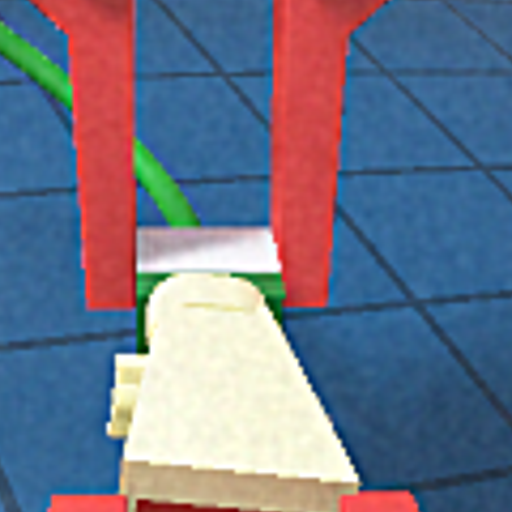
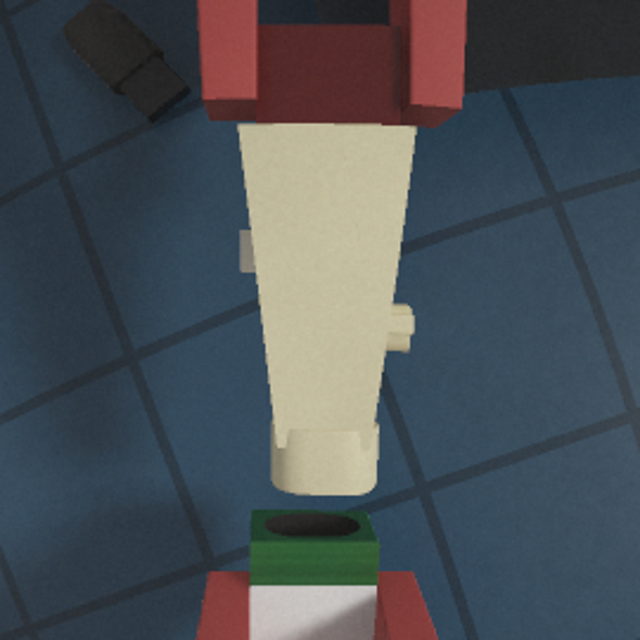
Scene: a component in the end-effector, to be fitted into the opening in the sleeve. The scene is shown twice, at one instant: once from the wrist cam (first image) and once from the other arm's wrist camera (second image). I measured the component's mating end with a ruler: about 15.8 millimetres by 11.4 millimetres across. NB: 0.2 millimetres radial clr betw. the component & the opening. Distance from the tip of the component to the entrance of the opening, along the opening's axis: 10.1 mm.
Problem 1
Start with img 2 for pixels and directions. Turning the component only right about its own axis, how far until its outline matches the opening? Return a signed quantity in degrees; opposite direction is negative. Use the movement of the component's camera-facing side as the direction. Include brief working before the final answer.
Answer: Across its tip, its midline runs from (274, 482) to (372, 486)
Matched to the opening, that would run from (274, 484) to (372, 485)
So it's rolled about 7° left
Answer: 7
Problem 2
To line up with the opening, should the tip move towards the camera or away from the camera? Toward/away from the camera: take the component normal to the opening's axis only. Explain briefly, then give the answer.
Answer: Img 2: tip at (323, 484), opening at (312, 524)
Img 1: tip at (207, 311), opening at (209, 346)
Let g be the gap along the axis, d the offset away from img 2's camera, and s the offset to the right in img 2
s ≈ 1.7 mm
In img 2 it looks 6.1 mm out along the axis: 0.94 g + 0.34 d = 6.1
In img 1 it looks -4.5 mm out along the axis: 0.46 g + 0.87 d - 0.16 s = -4.5
Solving: g = 10.2 mm, d = -10.3 mm
Answer: away
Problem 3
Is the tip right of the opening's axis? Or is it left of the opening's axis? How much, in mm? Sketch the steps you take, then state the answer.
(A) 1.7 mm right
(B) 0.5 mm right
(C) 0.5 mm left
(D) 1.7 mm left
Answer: Tip at (323, 484), opening at (312, 524)
Gap along the axis ≈ 10.1 mm
Pushed straight in, it lands at (321, 547)
Its miss has a component of 10.3 px right
Scale that way ≈ 6.2 px/mm
Offset = 10.3 / 6.2 = 1.7 mm
Answer: A
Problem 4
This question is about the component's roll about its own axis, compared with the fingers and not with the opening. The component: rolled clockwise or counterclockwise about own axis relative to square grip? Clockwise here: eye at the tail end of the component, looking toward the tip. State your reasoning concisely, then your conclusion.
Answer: Across its tip, its midline runs from (274, 482) to (372, 486)
Square in the fingers, that would run from (274, 484) to (372, 485)
So it's rolled about 7° clockwise
Answer: clockwise
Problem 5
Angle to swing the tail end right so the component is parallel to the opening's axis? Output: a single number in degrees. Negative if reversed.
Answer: 0
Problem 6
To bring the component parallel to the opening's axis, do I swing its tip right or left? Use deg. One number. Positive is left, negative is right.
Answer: 0
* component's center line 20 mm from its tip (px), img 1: (215, 385)
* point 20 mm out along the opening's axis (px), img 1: (216, 418)
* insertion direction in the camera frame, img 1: [0.01, -0.53, 0.85]
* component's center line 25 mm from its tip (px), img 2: (327, 317)
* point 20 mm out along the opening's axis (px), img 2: (314, 407)
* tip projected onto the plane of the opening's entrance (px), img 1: (204, 279)
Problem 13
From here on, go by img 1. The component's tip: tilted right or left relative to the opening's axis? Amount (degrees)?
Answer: 0 degrees
